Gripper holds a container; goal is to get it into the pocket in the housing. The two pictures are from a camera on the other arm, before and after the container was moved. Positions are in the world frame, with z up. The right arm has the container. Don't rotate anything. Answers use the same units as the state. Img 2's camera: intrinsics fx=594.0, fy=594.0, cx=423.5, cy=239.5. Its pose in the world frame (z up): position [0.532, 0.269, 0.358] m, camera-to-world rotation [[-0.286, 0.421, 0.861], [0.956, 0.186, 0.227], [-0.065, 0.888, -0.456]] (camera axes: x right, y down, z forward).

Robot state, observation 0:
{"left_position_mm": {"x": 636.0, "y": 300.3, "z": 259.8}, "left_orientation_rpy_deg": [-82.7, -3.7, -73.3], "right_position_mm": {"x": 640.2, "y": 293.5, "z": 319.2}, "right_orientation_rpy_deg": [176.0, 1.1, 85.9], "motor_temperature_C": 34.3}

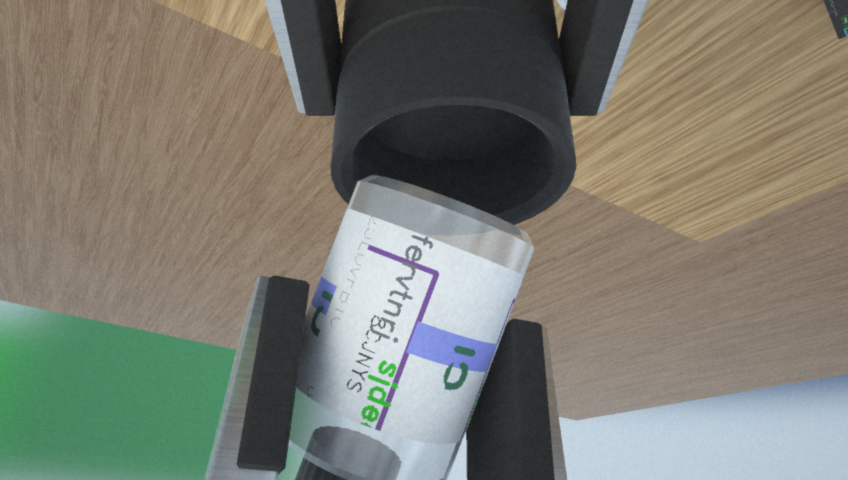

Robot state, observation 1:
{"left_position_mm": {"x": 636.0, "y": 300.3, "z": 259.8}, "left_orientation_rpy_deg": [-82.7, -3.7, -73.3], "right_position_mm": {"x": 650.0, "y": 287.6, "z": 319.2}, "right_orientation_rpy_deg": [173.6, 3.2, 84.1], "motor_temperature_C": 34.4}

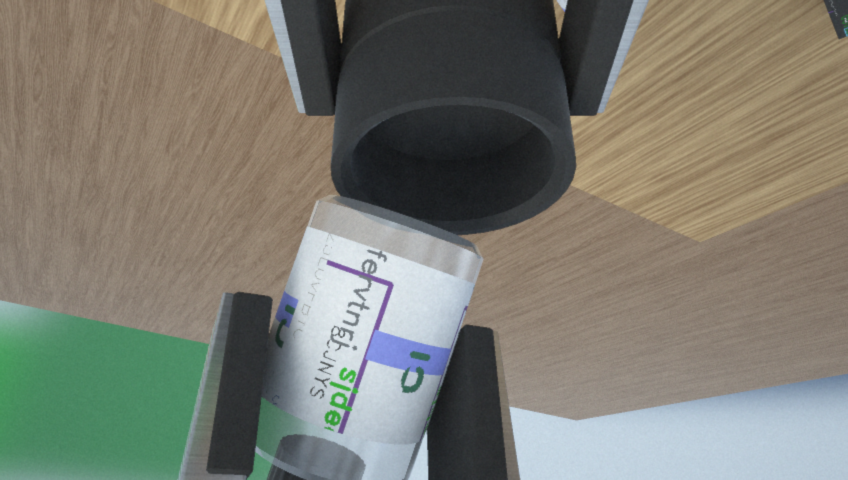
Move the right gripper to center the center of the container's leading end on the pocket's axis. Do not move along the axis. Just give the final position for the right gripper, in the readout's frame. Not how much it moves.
{"x": 646.8, "y": 297.7, "z": 318.5}

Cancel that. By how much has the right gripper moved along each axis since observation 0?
{"x": 9.8, "y": -5.9, "z": 0.0}
